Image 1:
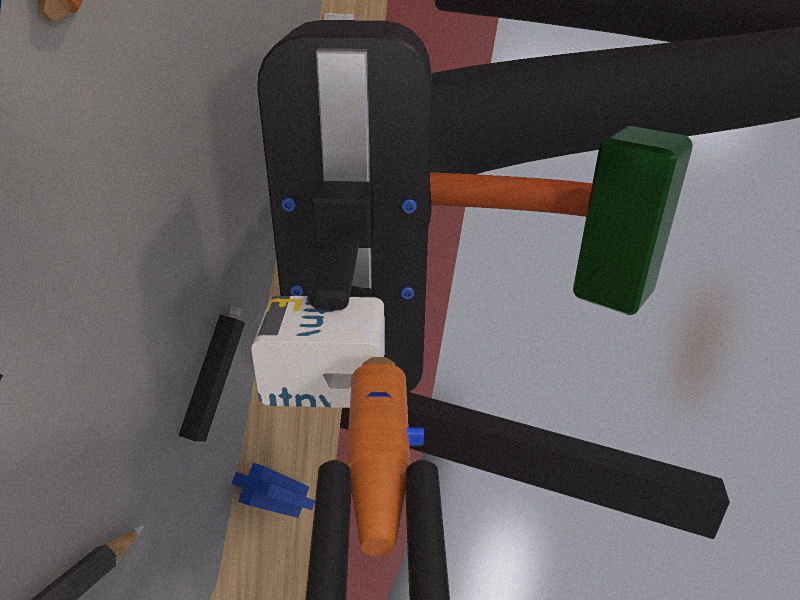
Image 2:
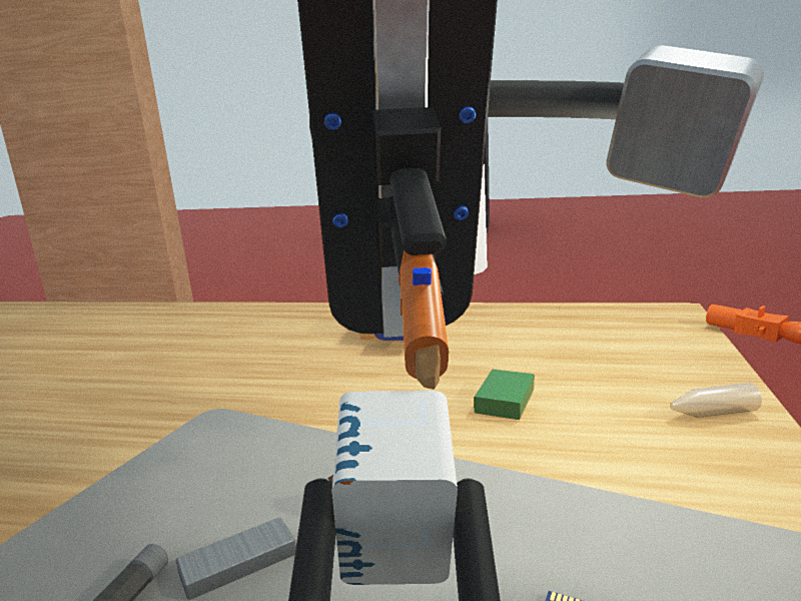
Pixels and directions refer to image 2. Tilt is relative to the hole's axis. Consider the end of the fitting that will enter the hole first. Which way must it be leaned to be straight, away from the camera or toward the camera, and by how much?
Toward the camera, 3°
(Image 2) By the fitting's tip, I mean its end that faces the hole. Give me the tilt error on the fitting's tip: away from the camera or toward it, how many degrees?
Away from the camera, 3°
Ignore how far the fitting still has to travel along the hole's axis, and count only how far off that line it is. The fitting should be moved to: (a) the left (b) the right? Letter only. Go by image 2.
a
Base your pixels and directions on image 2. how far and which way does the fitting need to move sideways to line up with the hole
9.3 mm left
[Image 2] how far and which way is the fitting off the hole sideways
9.3 mm right
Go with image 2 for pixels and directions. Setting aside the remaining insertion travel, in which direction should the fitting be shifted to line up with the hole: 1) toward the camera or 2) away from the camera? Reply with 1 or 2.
2
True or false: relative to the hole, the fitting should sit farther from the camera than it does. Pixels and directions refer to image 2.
True
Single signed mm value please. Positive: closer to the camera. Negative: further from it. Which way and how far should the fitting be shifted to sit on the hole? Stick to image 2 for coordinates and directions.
-10.0
